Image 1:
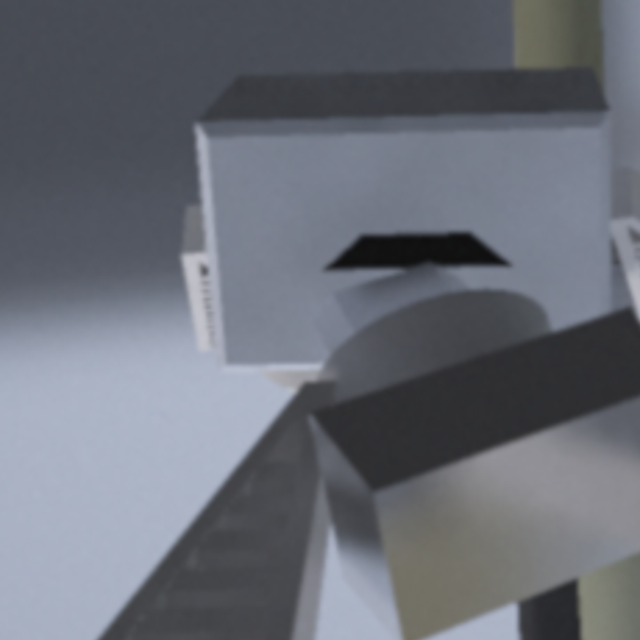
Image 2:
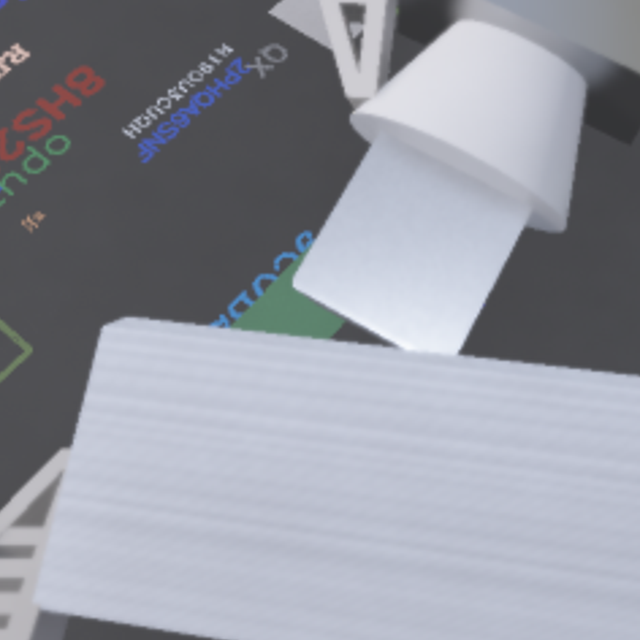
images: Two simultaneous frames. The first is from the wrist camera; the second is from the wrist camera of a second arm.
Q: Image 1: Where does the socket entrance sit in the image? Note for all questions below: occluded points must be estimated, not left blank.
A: (416,250)

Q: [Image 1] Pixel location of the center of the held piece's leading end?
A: (383,286)

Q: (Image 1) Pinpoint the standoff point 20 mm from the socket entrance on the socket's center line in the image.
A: (406,317)

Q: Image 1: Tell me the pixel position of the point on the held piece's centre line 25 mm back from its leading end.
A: (447,376)

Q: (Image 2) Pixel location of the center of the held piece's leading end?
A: (367,330)

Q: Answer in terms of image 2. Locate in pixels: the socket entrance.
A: (399,385)

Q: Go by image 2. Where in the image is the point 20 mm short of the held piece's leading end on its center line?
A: (450,180)

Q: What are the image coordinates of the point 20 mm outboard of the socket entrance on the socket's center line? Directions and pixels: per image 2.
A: (422,217)

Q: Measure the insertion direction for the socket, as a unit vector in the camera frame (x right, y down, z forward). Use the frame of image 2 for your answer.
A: [-0.15, 0.90, -0.42]

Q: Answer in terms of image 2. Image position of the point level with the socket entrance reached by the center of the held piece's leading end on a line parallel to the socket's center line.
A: (360,375)

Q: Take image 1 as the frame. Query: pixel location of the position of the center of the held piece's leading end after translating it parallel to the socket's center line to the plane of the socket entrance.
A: (387,270)

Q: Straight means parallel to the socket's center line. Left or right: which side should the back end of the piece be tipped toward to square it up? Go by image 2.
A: Left

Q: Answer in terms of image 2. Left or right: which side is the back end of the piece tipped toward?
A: Right

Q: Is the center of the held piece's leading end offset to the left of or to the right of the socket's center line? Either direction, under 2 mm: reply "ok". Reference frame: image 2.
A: left

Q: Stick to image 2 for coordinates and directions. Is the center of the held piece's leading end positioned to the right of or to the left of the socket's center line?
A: left

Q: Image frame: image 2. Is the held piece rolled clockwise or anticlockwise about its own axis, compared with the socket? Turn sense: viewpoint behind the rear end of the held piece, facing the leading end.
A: anticlockwise

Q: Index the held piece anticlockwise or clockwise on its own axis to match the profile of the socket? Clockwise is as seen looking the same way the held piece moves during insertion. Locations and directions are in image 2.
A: clockwise

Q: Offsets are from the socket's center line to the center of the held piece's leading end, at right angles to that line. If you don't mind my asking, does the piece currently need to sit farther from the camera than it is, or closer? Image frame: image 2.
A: farther

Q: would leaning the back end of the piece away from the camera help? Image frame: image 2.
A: yes

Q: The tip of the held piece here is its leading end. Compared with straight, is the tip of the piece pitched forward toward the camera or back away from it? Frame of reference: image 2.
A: The tip is pitched back away from the camera.

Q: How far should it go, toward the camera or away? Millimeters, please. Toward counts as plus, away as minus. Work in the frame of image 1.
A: +3.5 mm

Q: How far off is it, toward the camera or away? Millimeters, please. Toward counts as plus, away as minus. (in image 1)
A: -3.5 mm

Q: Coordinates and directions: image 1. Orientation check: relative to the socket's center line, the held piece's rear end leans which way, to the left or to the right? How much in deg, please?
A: right, 21°

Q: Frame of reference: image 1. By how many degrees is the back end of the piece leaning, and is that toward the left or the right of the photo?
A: 21°, toward the right.
